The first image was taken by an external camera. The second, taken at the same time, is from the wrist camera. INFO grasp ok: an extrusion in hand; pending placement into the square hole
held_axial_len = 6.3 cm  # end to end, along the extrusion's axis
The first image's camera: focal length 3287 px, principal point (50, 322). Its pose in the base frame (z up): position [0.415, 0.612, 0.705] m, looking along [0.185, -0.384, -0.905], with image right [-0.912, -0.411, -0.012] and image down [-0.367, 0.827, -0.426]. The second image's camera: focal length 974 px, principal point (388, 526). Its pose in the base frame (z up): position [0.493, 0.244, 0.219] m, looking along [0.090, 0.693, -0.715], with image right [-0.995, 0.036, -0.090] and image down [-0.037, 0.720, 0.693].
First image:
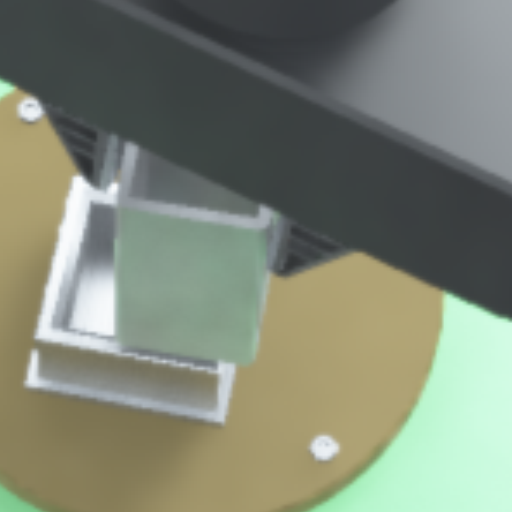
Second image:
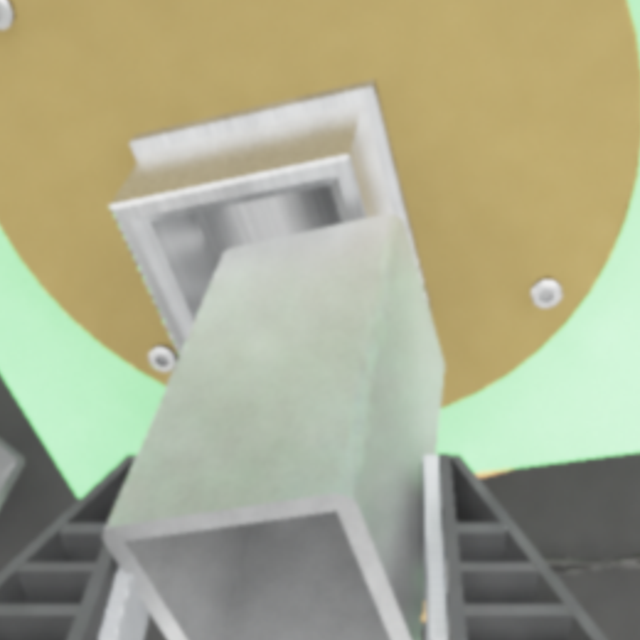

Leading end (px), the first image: (194, 291)
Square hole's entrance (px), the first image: (145, 271)
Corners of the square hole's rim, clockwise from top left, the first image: (90, 196), (229, 222), (202, 349), (60, 322)
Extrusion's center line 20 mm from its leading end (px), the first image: (197, 249)
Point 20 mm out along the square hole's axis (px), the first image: (147, 229)
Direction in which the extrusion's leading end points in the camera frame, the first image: [0.01, 0.43, 0.90]
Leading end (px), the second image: (336, 314)
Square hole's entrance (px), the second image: (267, 294)
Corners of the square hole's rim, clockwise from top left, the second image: (146, 228), (328, 190), (378, 356), (215, 382)
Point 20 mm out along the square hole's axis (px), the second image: (243, 363)
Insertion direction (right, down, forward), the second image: [0.09, -0.69, 0.72]
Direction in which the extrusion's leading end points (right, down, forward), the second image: [0.09, -0.69, 0.72]
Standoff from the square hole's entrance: 3.2 mm
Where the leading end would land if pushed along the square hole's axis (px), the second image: (339, 304)
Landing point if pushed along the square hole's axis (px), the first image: (194, 298)
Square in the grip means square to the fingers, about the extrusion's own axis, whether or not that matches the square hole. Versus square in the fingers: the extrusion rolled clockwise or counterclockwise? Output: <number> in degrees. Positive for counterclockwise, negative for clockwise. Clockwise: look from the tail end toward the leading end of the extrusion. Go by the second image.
16
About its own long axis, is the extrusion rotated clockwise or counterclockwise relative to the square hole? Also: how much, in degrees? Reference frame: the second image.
Counterclockwise, 1°
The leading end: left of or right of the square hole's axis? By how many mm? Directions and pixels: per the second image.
Right, 11.7 mm
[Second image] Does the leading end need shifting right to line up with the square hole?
No
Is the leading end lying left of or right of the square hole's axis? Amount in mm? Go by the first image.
Right, 10.5 mm
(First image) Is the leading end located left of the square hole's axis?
No
